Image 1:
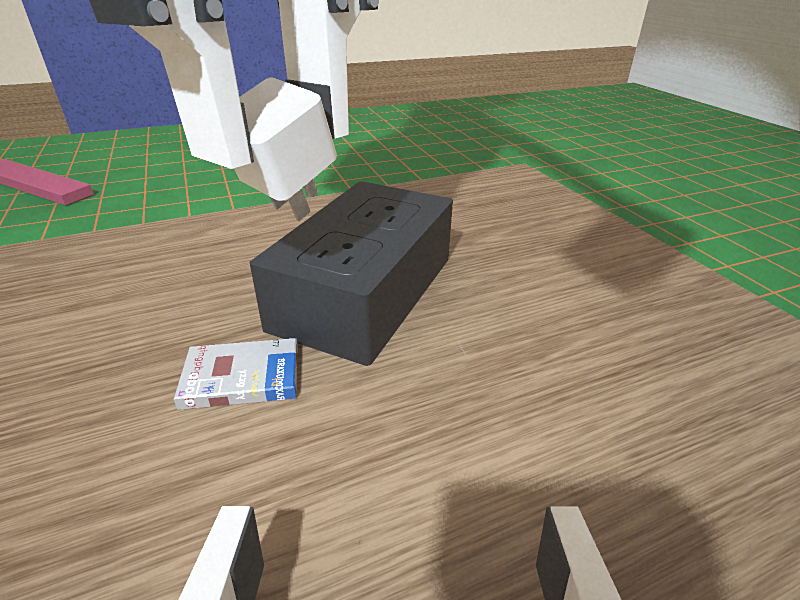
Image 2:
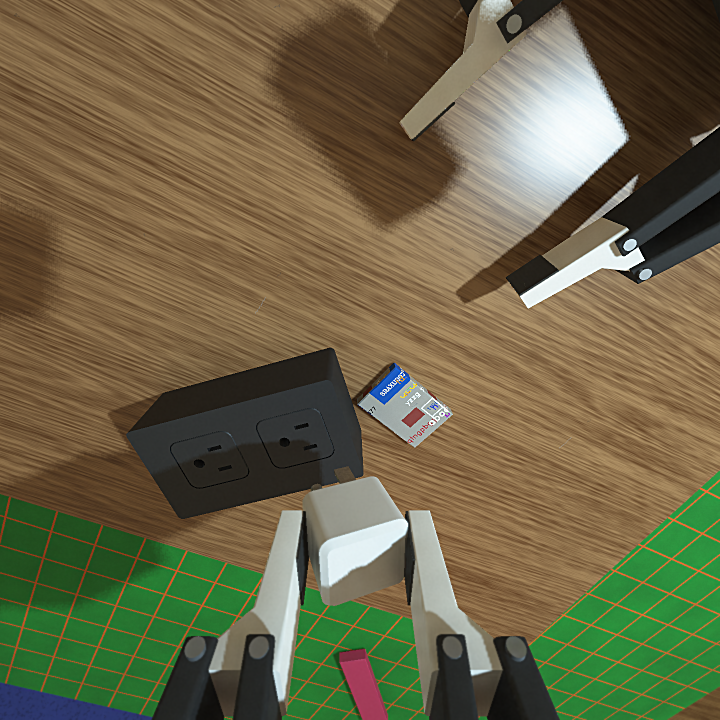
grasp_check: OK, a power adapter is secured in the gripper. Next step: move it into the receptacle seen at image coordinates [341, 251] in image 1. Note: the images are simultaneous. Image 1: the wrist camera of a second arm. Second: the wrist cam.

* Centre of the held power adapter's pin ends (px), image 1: (302, 202)
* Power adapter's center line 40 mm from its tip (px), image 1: (266, 112)
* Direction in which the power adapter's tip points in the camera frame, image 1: [0.14, 0.59, 0.79]
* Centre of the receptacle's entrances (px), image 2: (295, 439)
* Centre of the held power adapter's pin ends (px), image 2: (329, 484)
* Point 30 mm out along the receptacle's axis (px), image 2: (286, 483)
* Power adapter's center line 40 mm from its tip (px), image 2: (364, 560)
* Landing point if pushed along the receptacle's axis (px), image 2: (332, 441)
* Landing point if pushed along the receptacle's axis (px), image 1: (309, 266)

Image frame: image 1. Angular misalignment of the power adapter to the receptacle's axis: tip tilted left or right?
Right

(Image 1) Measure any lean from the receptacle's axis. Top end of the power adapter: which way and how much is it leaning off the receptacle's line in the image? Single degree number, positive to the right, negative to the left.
-11°

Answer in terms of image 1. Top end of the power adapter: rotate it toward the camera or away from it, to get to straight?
Away

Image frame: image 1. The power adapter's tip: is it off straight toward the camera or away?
Away, by 16°.

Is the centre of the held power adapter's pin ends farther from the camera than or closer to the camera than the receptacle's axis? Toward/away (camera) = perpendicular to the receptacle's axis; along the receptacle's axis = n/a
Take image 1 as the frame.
Closer

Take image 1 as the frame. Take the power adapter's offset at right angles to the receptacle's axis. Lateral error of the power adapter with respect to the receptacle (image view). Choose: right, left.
Left

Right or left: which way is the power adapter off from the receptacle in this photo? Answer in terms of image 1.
It's off to the left.

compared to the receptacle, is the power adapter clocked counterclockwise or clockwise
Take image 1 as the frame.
clockwise

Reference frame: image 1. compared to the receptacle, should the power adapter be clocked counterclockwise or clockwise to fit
counterclockwise

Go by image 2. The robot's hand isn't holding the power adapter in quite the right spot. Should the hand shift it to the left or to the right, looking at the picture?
It should shift it to the left.
